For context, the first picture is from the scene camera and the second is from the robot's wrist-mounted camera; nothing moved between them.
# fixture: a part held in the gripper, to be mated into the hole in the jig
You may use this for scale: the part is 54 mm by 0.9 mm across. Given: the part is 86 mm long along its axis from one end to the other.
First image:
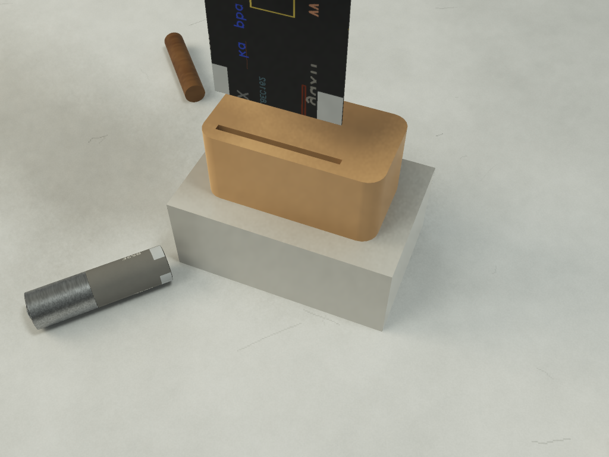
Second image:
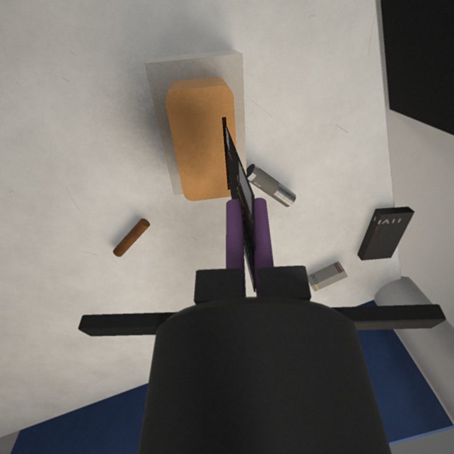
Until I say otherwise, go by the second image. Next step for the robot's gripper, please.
It's lined up and straight, so push it straight in.
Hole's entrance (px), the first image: (277, 144)
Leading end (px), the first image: (277, 107)
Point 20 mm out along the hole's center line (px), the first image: (276, 106)
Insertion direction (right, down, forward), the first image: [-0.01, 0.64, 0.77]
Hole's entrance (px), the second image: (226, 156)
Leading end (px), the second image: (229, 167)
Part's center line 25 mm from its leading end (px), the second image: (234, 184)
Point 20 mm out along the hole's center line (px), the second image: (230, 167)
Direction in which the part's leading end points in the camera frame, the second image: [-0.12, -0.59, 0.80]
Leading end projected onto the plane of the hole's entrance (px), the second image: (226, 156)
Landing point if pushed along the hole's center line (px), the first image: (278, 143)
